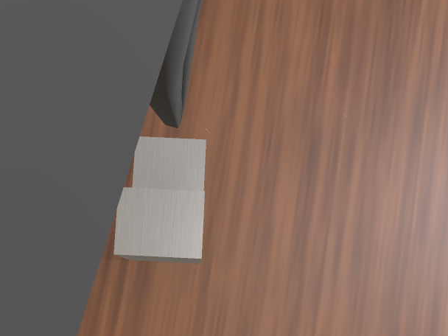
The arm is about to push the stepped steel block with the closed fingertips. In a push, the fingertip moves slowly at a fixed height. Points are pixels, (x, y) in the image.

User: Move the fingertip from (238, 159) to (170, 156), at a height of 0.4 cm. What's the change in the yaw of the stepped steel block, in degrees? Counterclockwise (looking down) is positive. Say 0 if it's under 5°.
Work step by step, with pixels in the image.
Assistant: In the image, it goes mostly left.
The center of mass is at (164, 217). Projected to the push's height, it's at (167, 222).
The push's line passes above the center of mass.
Pushing left, above the center of mass, turns it counterclockwise.
Answer: 27
